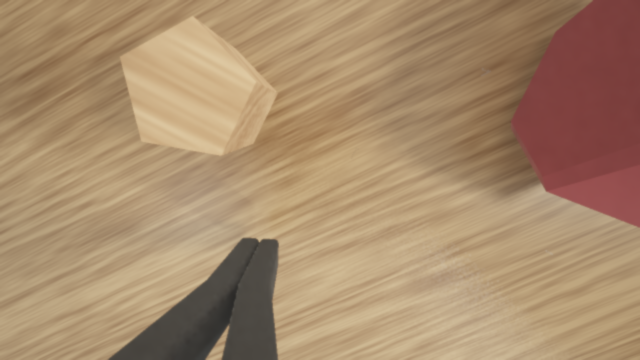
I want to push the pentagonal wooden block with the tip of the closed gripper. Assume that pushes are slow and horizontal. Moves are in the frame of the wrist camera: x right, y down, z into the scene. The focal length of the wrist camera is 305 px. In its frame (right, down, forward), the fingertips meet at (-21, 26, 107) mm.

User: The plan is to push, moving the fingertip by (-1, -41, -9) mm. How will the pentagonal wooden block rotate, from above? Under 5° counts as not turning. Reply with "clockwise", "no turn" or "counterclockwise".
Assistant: counterclockwise
